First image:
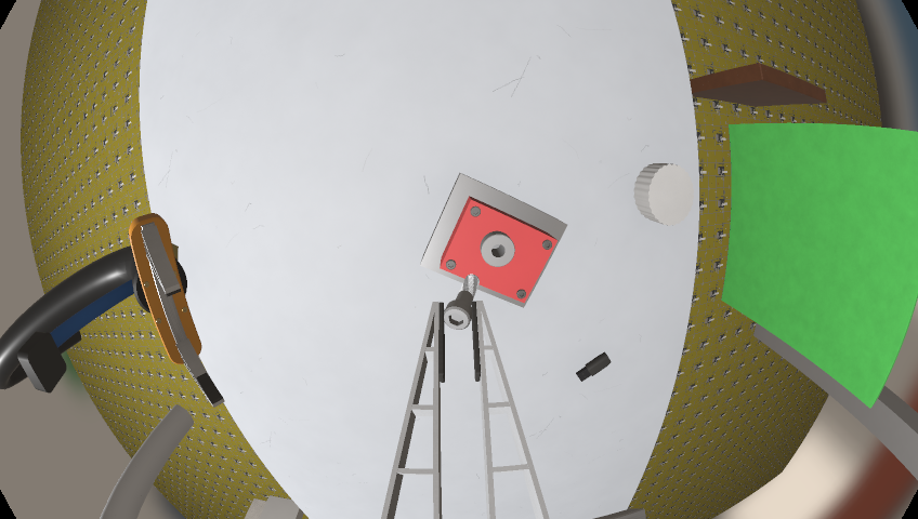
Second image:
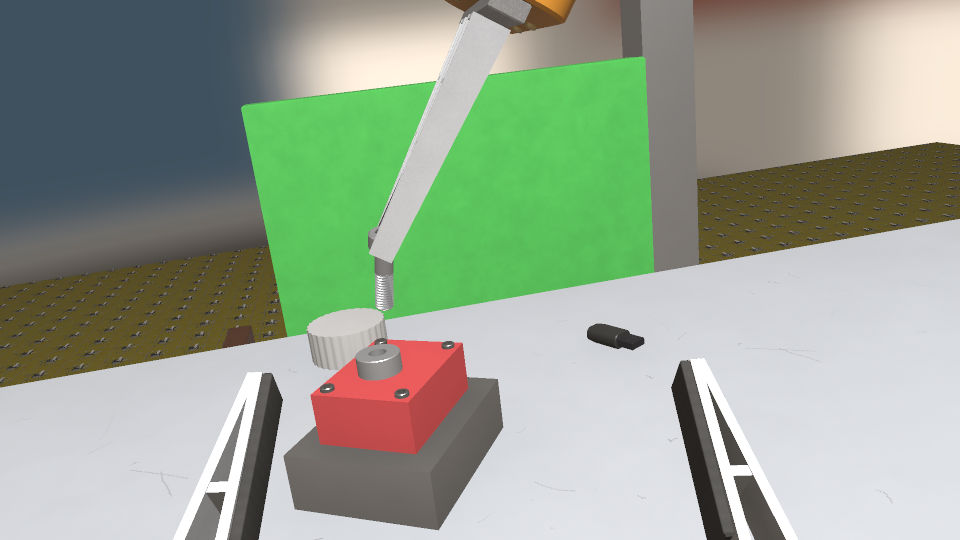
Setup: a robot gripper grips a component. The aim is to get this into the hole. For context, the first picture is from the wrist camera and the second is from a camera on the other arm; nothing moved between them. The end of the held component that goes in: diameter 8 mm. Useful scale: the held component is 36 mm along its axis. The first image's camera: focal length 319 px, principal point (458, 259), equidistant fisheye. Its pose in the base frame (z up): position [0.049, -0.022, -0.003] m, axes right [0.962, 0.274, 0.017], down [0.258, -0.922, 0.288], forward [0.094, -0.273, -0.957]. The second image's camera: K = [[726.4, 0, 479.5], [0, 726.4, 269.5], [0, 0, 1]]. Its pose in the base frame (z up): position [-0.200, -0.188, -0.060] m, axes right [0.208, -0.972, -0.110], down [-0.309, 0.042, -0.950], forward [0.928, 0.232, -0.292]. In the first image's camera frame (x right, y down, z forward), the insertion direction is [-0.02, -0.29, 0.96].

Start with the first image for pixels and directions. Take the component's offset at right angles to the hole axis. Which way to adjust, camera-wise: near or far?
Near.

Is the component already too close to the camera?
No

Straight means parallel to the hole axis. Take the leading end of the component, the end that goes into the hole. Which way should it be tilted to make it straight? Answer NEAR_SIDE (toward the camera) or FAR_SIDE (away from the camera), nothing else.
FAR_SIDE

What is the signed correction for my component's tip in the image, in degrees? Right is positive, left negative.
-16°
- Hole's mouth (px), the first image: (498, 250)
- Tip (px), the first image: (472, 280)
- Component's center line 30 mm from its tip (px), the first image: (459, 312)
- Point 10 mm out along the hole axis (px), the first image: (500, 255)
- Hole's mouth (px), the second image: (377, 352)
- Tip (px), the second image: (384, 306)
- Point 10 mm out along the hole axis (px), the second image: (374, 332)
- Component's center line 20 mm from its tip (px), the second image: (383, 265)
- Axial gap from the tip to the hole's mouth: 27.9 mm
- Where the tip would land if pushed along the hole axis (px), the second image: (394, 365)
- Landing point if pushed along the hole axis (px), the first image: (469, 264)

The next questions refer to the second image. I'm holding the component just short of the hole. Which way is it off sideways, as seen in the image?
Right.

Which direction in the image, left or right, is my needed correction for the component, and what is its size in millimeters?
Left, 6.3 mm
